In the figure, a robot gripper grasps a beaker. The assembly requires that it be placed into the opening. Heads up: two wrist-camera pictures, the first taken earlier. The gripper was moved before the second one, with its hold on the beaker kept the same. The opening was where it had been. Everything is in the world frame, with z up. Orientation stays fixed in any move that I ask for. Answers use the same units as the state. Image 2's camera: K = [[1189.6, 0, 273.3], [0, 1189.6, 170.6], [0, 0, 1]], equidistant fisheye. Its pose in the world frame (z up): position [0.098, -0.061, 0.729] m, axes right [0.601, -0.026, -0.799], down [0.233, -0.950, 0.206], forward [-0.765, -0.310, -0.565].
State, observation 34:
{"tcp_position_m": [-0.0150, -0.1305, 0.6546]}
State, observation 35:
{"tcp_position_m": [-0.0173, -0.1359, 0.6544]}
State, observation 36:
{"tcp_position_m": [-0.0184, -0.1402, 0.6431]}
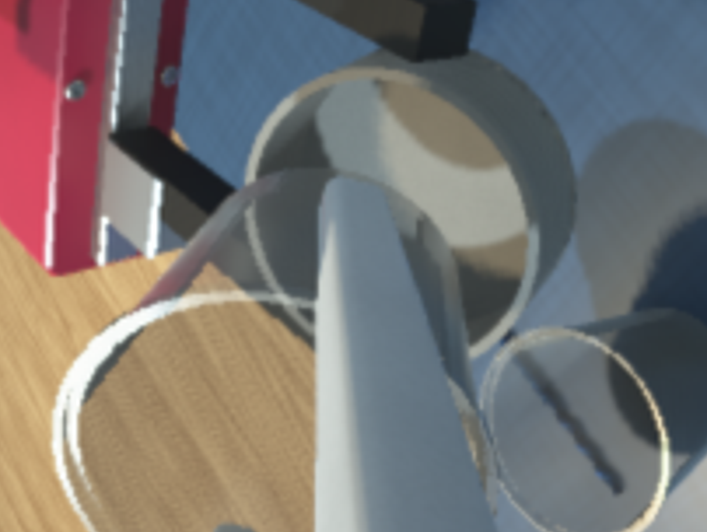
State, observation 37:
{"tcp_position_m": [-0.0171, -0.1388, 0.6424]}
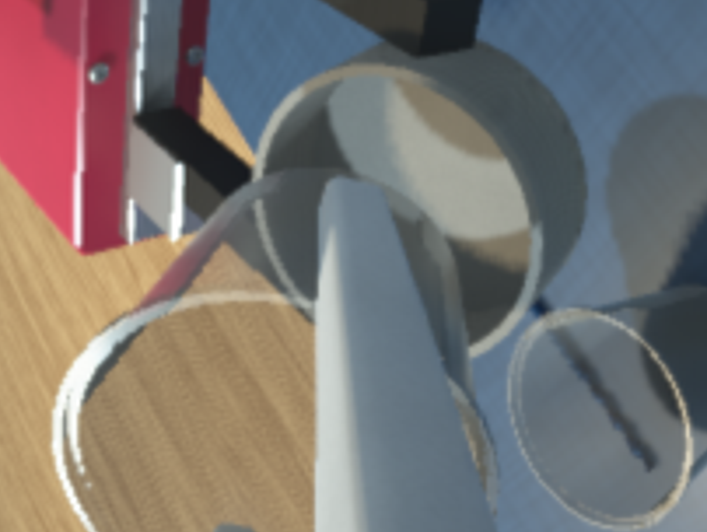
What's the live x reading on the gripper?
-0.0171 m
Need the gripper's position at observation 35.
[-0.0173, -0.1359, 0.6544]
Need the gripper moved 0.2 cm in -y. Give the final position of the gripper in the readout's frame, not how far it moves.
[-0.0171, -0.1408, 0.6424]
